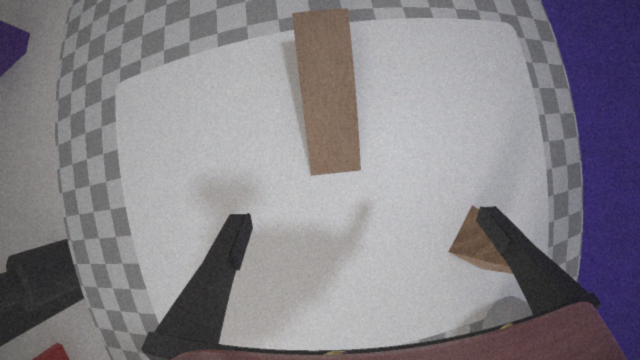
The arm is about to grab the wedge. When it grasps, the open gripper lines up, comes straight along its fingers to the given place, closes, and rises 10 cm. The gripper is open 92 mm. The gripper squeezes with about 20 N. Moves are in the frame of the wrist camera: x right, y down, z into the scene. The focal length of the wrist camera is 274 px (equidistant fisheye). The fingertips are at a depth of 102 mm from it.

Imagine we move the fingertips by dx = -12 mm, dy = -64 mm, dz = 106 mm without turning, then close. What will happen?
It's held firmly, and lifts cleanly.

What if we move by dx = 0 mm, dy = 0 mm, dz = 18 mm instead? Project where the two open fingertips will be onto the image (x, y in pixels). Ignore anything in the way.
(261, 214) and (457, 209)

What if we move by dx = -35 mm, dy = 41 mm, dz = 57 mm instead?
(223, 269) and (371, 269)
